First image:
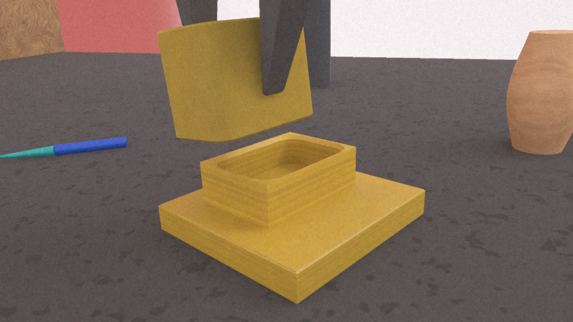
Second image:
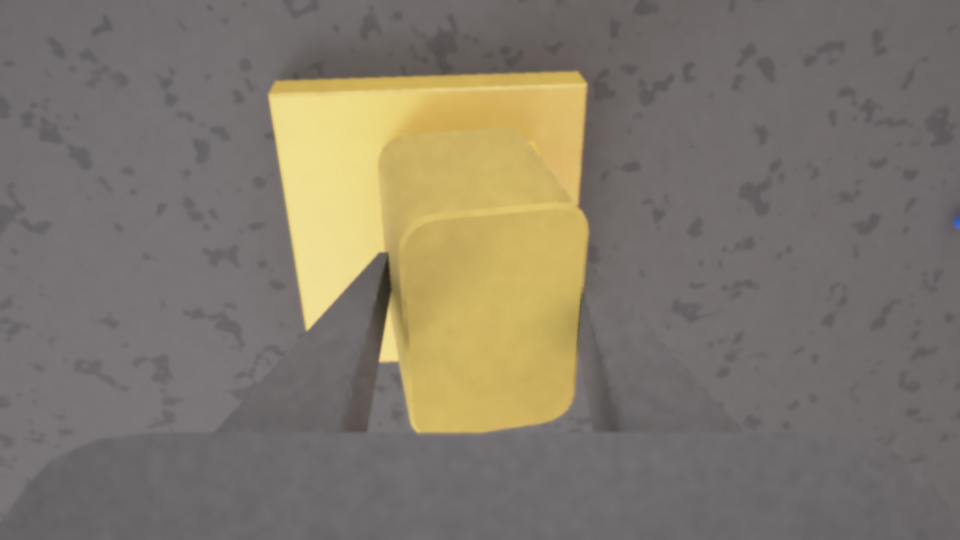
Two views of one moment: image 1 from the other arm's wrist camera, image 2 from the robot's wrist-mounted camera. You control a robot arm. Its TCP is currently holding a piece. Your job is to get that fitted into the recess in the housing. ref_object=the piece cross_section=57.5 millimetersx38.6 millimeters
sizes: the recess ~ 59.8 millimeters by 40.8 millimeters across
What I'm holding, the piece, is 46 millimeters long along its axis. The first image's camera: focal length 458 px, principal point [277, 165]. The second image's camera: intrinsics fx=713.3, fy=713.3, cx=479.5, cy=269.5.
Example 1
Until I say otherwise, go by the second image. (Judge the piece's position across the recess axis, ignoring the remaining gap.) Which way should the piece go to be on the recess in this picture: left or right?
right

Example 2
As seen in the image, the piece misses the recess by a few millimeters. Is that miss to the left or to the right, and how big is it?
To the left, 1.2 mm

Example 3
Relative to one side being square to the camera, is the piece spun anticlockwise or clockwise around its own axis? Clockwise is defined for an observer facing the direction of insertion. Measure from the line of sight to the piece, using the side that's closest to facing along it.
clockwise

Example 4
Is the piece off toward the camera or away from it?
toward
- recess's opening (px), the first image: [280, 154]
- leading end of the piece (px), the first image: [247, 126]
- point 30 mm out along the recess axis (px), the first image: [277, 96]
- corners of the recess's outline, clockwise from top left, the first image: [209, 161], [290, 134], [347, 147], [266, 181]
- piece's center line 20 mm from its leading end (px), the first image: [240, 82]
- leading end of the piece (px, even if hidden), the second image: [456, 233]
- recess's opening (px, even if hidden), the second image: [465, 271]
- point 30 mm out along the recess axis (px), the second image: [473, 327]
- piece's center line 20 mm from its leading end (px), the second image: [471, 271]
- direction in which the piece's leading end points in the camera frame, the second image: [-0.21, -0.50, 0.84]
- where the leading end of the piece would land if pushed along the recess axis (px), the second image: [451, 199]
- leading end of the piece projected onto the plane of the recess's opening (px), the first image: [249, 169]
